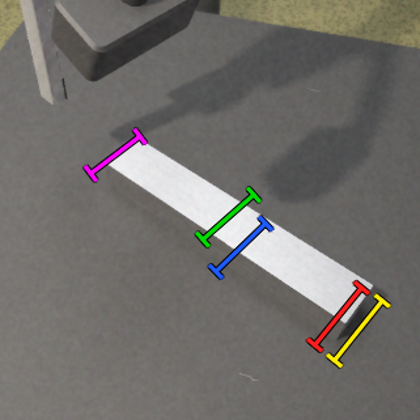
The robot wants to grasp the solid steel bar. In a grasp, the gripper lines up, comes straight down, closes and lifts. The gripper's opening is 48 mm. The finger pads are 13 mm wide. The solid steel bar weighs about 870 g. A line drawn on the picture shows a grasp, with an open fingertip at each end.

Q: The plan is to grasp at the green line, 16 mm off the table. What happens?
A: It's held firmly, and lifts cleanly.
